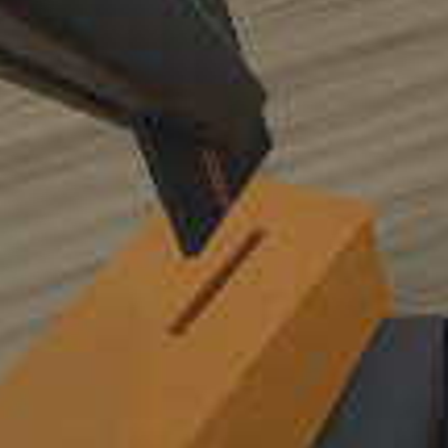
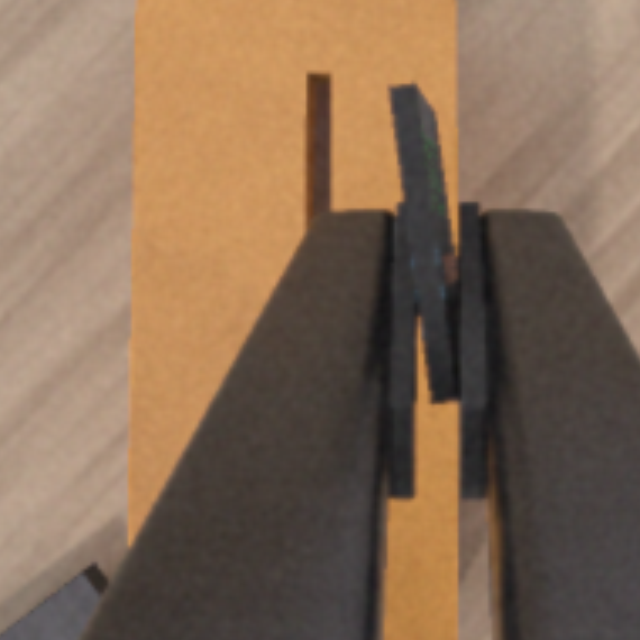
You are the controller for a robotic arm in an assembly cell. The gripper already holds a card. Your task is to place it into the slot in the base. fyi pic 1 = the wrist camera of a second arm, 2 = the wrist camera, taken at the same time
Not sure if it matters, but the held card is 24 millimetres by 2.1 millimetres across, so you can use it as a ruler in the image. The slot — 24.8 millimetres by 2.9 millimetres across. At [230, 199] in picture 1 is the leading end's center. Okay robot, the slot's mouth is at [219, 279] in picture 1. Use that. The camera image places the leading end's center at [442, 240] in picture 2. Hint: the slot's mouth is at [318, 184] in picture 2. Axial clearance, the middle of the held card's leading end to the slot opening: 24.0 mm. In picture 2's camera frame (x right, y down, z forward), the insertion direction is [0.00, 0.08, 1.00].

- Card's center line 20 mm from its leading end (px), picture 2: [431, 241]
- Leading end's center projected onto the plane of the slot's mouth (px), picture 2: [441, 239]
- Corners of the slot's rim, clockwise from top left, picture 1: [255, 226], [270, 230], [180, 336], [164, 331]
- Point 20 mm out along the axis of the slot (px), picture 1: [184, 177]
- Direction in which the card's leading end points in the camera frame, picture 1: [0.17, 0.76, 0.62]
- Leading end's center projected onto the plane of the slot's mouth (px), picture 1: [270, 325]

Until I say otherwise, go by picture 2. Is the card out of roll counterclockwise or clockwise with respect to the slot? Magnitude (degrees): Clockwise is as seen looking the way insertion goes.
8° counterclockwise

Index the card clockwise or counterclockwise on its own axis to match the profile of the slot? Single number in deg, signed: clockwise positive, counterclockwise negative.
8

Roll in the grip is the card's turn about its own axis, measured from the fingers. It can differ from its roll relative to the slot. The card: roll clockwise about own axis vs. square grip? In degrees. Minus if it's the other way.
-8
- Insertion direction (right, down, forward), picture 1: [0.13, 0.76, 0.64]

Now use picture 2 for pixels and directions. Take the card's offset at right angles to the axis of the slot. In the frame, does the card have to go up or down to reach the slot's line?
It has to go up in the frame.

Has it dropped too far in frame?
Yes

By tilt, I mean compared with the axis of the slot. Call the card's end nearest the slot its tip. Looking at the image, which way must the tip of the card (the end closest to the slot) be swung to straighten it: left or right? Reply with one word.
left

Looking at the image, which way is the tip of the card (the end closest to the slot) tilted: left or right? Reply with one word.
right
